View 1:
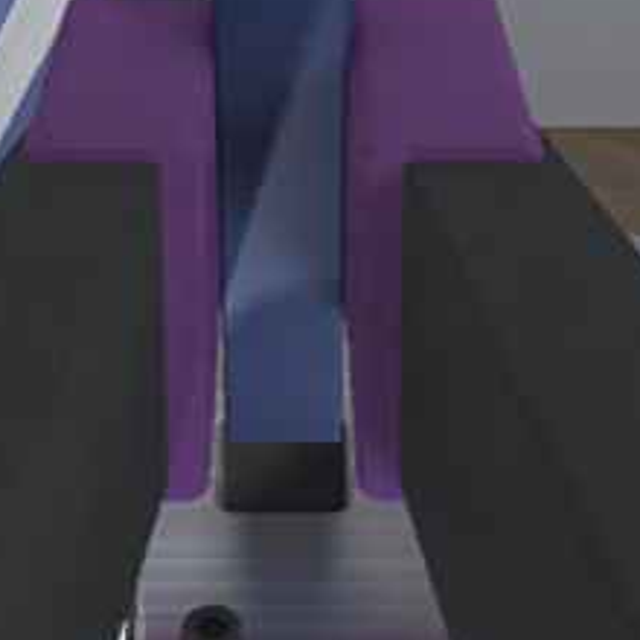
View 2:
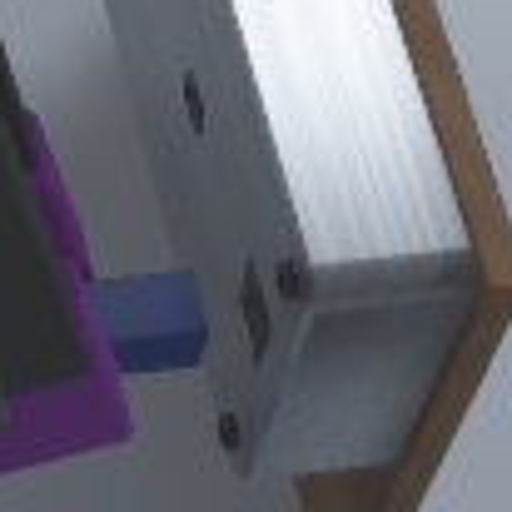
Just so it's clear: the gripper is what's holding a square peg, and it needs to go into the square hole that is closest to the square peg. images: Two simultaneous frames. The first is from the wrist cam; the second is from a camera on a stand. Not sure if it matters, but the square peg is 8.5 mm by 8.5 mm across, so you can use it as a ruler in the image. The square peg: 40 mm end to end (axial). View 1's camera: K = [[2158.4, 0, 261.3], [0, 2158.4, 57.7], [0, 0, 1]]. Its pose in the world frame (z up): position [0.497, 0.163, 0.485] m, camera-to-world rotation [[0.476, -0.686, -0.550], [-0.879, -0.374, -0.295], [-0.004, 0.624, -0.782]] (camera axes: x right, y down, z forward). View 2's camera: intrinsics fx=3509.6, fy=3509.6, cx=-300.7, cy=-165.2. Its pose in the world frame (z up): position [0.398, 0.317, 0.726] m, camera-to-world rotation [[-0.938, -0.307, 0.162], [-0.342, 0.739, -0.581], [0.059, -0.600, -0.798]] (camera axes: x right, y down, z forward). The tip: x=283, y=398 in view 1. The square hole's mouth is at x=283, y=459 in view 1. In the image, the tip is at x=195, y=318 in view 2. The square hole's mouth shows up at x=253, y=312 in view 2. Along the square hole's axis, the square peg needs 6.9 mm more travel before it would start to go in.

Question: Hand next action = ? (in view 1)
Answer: It's lined up and straight, so push it straight in.
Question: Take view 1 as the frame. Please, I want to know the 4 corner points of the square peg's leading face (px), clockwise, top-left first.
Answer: x=226, y=356, x=339, y=356, x=342, y=442, x=224, y=442
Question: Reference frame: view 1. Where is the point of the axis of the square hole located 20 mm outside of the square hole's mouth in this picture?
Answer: x=282, y=269
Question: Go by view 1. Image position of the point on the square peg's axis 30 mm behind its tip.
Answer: x=281, y=83
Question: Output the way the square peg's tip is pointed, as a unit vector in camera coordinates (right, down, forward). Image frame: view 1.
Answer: [0.01, 0.78, 0.62]
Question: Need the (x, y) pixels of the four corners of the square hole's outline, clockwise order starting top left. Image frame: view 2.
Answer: x=250, y=254, x=271, y=328, x=256, y=370, x=235, y=296
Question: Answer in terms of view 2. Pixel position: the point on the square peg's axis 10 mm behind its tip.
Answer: x=110, y=327
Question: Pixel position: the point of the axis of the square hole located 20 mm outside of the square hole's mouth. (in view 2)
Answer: x=84, y=331
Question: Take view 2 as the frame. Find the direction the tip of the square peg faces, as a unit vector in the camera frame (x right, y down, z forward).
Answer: [0.99, -0.09, 0.14]
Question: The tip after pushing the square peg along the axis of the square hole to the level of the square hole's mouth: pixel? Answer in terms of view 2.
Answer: x=253, y=311
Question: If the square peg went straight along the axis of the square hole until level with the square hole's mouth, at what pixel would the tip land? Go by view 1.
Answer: x=283, y=460
